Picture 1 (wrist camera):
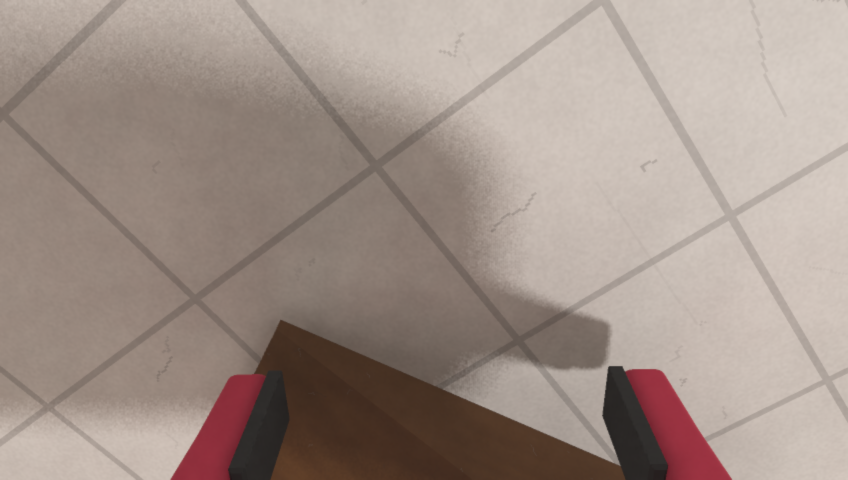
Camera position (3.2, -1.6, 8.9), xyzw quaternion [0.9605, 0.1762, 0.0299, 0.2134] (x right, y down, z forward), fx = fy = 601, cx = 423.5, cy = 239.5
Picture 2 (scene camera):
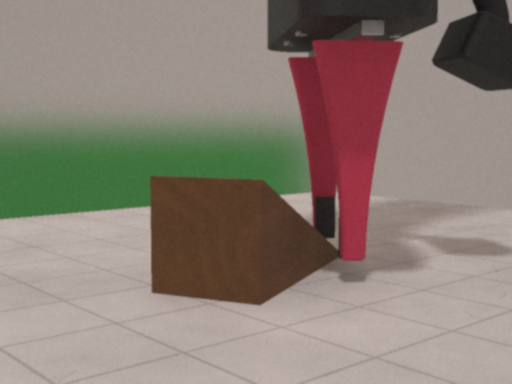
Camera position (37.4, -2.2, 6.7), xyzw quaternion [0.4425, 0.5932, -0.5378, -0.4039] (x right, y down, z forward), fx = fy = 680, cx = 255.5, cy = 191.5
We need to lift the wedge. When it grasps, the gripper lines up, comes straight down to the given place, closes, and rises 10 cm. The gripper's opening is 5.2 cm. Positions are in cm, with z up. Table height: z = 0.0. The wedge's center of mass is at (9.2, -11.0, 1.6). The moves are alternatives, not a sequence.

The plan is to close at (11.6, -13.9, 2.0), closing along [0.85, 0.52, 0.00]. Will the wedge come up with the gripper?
No.

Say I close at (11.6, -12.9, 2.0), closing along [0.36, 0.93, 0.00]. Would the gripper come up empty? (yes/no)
yes
